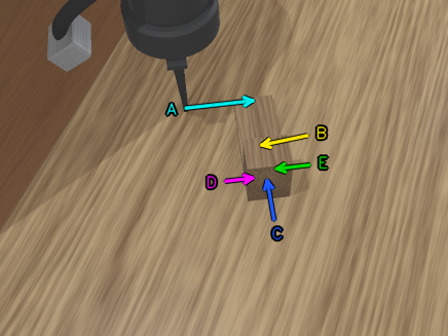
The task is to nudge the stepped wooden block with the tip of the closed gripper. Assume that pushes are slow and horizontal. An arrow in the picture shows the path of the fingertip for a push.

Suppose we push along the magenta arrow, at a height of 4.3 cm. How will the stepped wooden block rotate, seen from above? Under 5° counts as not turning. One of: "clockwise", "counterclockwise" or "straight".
counterclockwise
